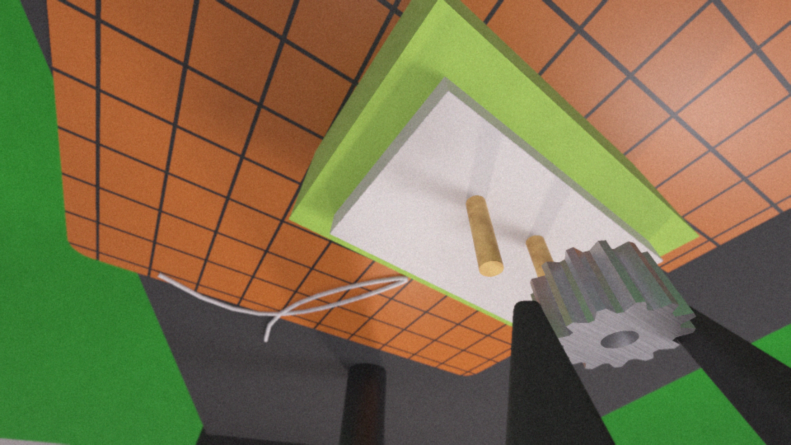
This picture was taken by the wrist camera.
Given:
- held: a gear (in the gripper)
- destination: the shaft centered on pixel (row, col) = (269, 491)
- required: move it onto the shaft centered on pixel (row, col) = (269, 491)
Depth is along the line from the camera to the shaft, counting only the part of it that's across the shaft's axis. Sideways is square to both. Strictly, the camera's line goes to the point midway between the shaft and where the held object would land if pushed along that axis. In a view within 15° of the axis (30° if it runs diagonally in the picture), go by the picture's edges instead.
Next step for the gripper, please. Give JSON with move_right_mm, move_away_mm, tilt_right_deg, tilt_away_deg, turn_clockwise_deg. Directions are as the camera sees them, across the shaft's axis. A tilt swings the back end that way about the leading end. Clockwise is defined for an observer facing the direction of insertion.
{"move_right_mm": -24.5, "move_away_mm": -0.3, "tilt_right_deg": -1, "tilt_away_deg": -1, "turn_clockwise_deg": 0}
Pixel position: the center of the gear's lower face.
(587, 279)
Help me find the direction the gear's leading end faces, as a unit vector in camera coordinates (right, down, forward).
[0.01, -0.68, 0.74]
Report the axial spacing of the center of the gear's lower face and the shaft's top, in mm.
12
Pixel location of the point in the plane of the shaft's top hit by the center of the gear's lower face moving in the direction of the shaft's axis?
(571, 247)
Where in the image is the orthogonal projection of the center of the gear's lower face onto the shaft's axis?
(498, 300)
